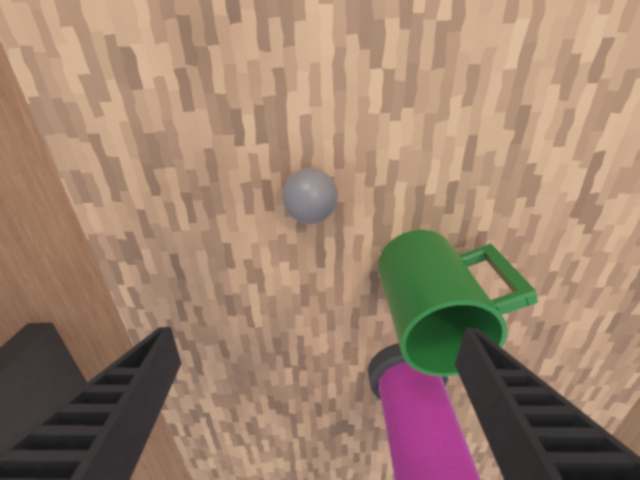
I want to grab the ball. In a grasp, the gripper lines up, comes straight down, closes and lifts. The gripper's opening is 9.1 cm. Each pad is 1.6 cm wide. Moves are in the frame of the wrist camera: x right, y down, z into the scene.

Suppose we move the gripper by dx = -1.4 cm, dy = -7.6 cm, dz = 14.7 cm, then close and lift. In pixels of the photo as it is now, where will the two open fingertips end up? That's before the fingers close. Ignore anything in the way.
(243, 186) and (360, 186)

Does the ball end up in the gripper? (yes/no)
yes

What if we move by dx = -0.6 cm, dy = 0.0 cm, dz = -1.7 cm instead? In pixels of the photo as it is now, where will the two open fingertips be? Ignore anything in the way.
(124, 367) and (464, 368)

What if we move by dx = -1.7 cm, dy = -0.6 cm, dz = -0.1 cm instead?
(121, 327) and (407, 329)

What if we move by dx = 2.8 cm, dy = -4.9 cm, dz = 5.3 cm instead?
(282, 210) and (469, 211)
